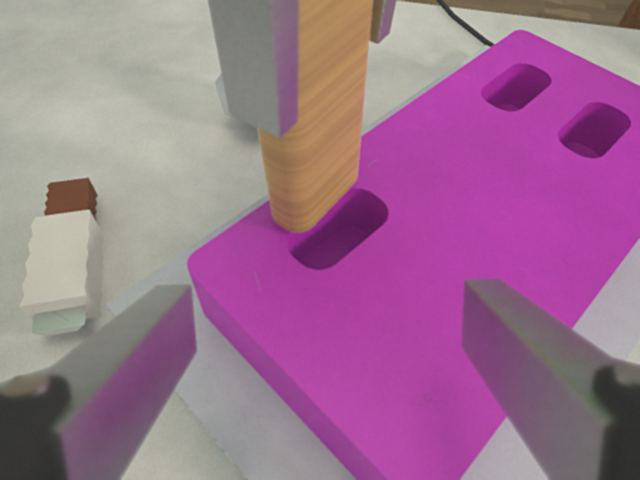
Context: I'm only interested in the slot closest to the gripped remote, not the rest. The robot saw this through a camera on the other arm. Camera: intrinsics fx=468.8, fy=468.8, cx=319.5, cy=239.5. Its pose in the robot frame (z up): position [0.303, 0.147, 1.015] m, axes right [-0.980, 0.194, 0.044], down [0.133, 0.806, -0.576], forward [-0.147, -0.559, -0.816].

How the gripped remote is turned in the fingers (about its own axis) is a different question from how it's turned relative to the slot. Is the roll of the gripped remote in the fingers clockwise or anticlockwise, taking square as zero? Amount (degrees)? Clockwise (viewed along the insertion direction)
clockwise, 5.3 deg
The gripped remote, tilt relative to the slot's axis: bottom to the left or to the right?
right
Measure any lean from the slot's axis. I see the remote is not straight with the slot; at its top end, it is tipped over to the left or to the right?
It is tipped to the left.
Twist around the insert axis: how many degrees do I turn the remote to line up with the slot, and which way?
6.8°, clockwise
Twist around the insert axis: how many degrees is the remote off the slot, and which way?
6.8°, counterclockwise
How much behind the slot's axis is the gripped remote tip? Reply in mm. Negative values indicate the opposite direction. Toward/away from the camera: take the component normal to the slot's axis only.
+11.7
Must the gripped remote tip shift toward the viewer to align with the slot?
yes
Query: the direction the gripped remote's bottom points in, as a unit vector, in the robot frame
[-0.07, -0.04, -1.00]
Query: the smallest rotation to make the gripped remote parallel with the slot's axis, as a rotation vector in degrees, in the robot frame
[2, -4, 0]
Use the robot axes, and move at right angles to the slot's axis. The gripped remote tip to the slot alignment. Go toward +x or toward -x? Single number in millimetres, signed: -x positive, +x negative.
+5.9
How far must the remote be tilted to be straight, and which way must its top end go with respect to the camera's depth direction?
3.3 degrees, top end away from the camera
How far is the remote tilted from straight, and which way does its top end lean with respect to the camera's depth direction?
3.3 degrees, top end toward the camera
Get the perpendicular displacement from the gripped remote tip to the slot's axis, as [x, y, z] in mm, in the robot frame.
[-5.9, 13.8, 0.0]
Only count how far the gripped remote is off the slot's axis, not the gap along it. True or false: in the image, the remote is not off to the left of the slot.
False
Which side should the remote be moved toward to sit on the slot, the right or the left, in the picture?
right
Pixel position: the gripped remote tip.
(315, 193)
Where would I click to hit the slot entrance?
(339, 226)
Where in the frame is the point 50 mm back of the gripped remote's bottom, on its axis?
(312, 81)
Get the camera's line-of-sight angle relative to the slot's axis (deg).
37.2 deg
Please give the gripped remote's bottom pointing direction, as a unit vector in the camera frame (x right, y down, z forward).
[0.01, 0.53, 0.85]
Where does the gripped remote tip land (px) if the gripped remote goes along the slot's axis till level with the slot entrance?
(315, 199)
